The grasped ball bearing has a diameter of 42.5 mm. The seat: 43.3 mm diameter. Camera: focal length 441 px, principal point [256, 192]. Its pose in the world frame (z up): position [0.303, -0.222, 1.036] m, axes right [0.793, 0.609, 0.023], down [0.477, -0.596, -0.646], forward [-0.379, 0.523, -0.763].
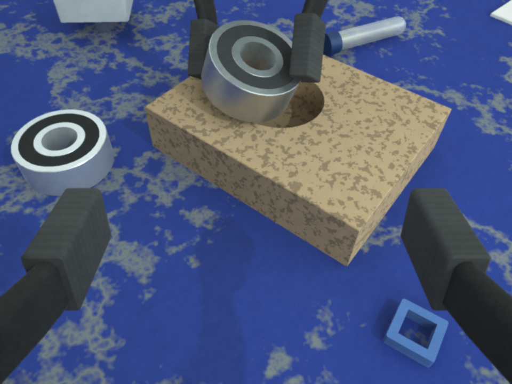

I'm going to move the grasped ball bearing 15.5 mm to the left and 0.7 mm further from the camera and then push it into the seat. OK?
No. That move goes the wrong way. Tilt the grasped ball bearing's top 15.5 degrees to the left and 10.9 degrees further from the camera, pivoting on its lower end. Shift the grasped ball bearing 15.5 mm to the right and 0.7 mm further from the camera. Then push it straight in.

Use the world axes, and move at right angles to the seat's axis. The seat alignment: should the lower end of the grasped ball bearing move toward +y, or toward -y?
+y

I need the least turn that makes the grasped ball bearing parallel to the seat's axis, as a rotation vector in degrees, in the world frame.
[0, -19, 0]

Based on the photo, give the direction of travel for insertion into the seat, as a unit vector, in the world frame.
[0.00, 0.00, -1.00]

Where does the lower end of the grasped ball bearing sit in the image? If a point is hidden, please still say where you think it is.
[246, 84]

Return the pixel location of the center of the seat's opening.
[279, 97]

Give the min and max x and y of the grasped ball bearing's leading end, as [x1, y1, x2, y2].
[201, 50, 289, 122]

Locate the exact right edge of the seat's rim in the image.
[324, 99]

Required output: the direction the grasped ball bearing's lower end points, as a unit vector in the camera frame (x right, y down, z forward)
[-0.28, 0.46, 0.84]

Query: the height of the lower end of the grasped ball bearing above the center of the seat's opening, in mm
7.0 mm

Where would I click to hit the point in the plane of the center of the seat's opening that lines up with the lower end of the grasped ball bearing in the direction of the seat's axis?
[246, 97]

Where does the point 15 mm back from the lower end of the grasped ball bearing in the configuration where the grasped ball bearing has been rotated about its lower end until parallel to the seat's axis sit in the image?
[246, 56]

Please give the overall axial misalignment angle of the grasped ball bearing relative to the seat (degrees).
18.9 degrees
